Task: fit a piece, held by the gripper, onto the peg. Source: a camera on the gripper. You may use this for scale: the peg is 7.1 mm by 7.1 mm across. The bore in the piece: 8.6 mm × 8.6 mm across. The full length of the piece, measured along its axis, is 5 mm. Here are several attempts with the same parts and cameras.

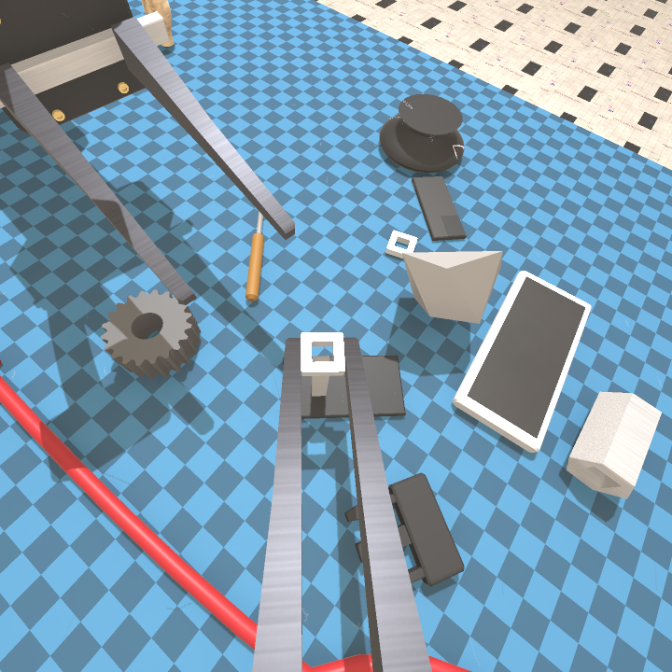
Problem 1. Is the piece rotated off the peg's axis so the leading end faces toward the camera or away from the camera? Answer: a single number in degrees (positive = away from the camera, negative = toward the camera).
0

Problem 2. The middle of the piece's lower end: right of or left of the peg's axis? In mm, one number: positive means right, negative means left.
0.0

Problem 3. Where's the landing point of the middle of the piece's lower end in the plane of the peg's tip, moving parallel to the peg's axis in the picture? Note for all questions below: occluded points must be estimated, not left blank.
x=321, y=362

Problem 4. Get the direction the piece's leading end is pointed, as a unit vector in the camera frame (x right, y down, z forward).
[-0.08, 0.45, 0.89]

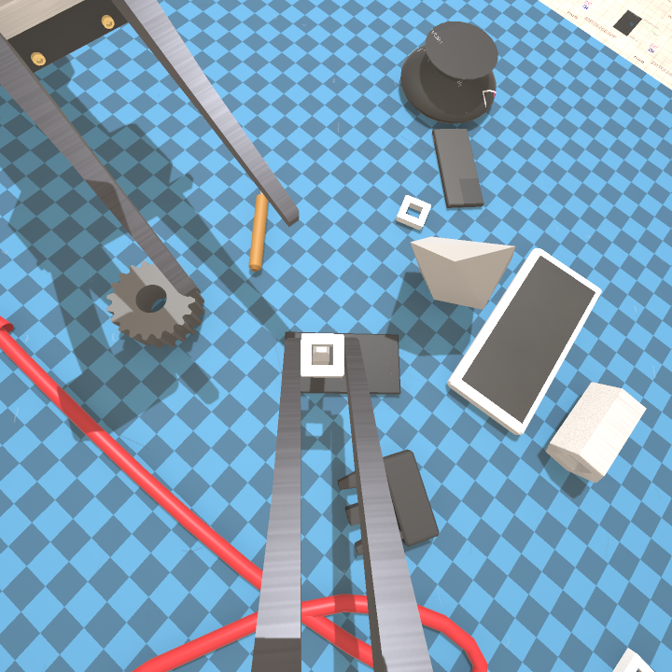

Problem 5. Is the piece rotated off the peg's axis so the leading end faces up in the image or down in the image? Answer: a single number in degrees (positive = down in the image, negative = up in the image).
0

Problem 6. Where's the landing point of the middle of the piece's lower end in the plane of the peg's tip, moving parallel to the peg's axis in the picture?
x=321, y=360

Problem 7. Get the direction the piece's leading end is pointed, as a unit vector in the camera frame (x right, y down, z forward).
[-0.05, 0.25, 0.97]

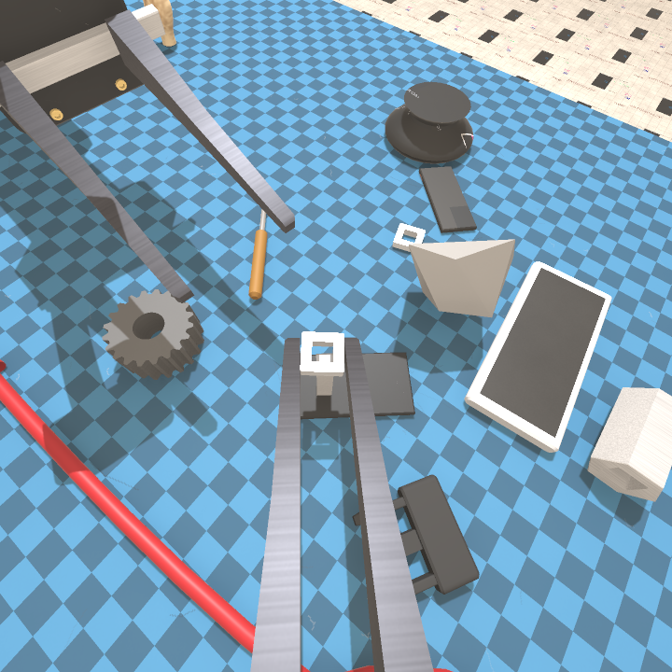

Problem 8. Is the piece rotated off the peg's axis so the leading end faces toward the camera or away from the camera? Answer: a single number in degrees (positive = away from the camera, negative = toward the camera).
0

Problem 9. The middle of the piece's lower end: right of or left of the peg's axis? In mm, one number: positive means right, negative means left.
-1.2

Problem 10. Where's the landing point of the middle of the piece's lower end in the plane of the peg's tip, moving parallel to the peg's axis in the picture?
x=322, y=356

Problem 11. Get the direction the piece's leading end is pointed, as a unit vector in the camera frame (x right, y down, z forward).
[-0.08, 0.45, 0.89]

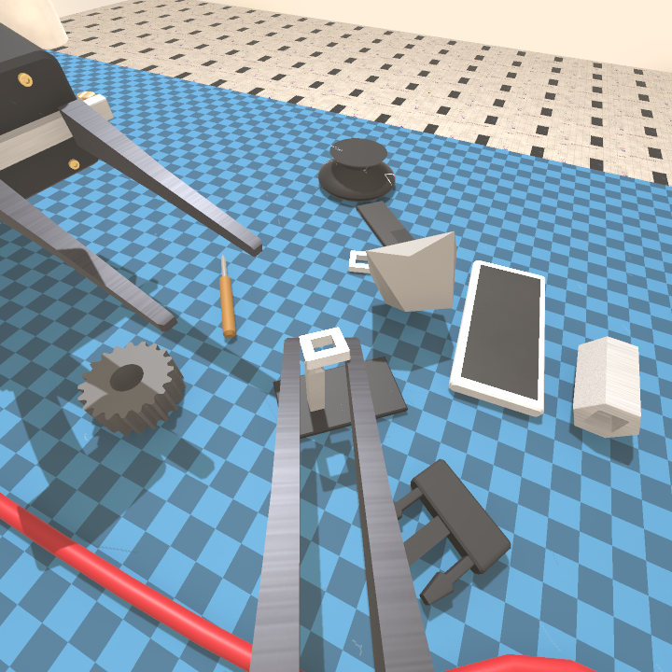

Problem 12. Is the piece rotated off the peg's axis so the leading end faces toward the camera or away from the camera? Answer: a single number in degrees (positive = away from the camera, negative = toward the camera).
-17

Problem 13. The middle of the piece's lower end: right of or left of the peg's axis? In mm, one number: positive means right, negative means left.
4.3

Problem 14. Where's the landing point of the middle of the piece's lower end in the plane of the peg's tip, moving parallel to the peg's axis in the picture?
x=324, y=364

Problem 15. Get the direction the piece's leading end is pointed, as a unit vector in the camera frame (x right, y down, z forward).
[0.11, 0.81, 0.58]

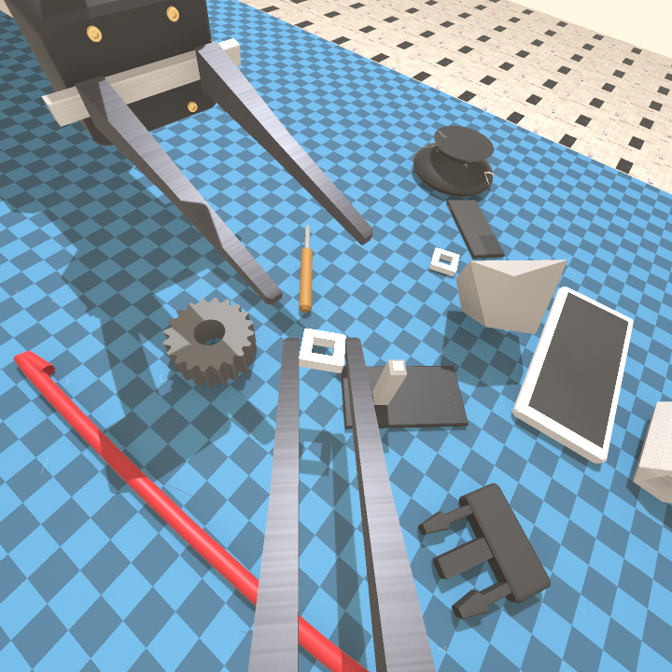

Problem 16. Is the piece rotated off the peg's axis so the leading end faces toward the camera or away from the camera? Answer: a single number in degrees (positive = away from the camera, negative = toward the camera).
-14

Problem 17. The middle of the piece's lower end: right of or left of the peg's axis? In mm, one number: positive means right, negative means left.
-30.9

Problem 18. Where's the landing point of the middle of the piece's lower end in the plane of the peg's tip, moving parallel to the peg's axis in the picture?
x=320, y=360

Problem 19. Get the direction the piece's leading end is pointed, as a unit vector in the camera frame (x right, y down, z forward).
[-0.17, 0.70, 0.69]

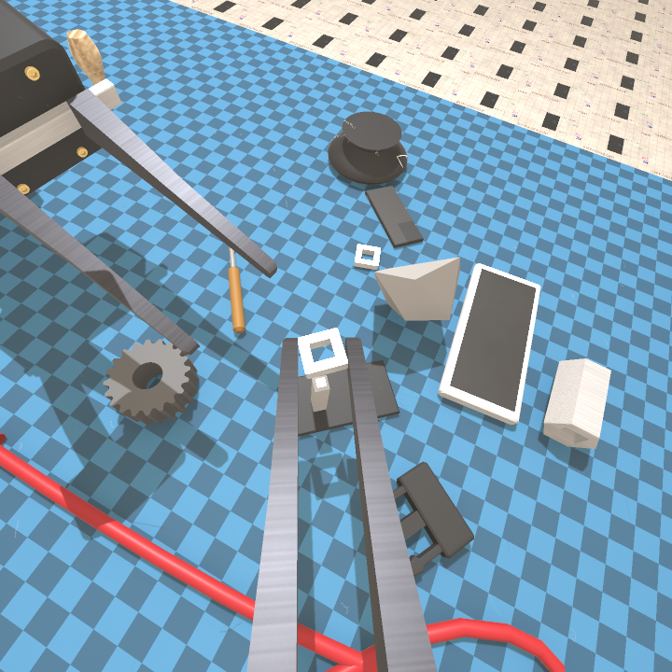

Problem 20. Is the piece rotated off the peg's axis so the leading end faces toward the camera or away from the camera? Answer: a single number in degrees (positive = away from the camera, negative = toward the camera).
-4

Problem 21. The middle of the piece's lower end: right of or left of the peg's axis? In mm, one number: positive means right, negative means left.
-0.3

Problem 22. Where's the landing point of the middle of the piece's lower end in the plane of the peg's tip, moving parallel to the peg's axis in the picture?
x=320, y=378

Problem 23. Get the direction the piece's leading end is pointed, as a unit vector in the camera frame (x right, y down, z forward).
[0.08, 0.52, 0.85]

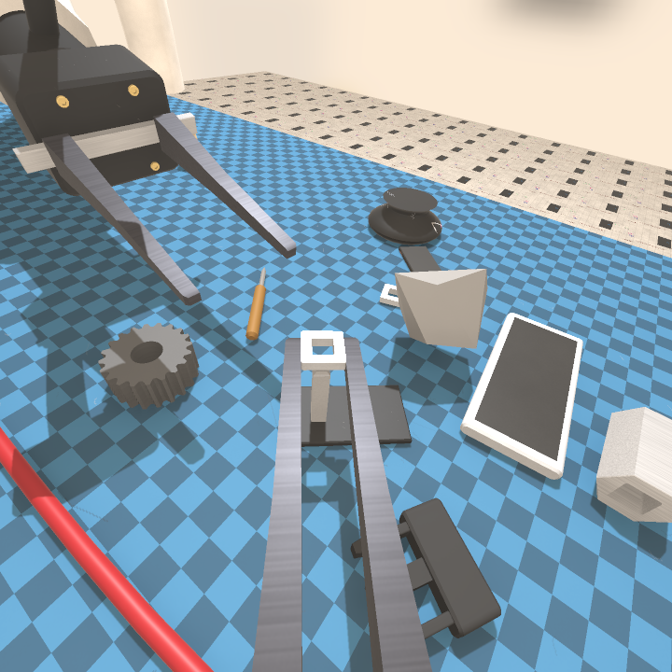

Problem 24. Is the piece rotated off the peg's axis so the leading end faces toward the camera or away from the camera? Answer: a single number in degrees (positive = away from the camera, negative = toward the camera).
0

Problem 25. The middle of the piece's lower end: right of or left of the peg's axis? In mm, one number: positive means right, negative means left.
0.0

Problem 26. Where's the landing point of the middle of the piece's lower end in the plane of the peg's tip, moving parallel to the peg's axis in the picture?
x=321, y=367

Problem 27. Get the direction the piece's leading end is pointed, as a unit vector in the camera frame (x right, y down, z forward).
[-0.08, 0.71, 0.70]

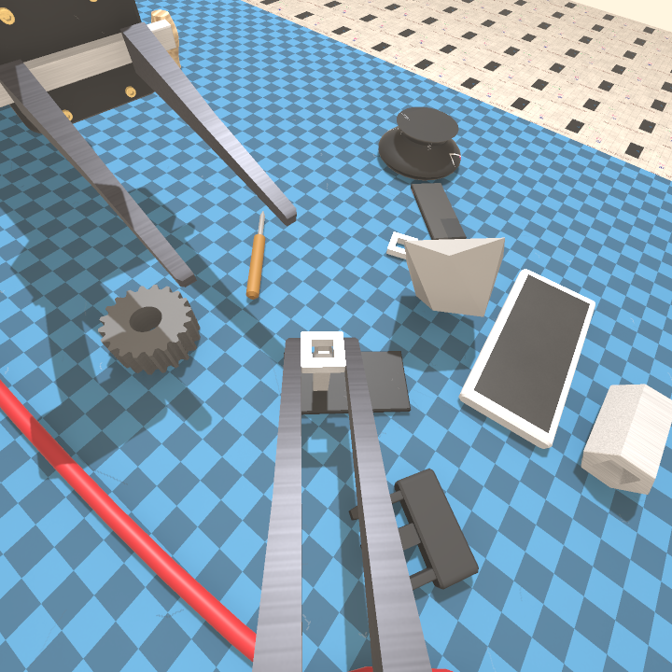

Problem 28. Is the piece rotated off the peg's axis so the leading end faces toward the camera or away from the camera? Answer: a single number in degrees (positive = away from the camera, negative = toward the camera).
-6

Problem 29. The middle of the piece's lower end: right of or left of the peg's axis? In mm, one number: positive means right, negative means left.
-0.3

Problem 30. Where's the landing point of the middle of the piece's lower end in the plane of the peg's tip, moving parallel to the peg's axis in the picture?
x=322, y=356

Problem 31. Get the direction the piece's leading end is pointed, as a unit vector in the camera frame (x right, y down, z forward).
[-0.07, 0.61, 0.79]
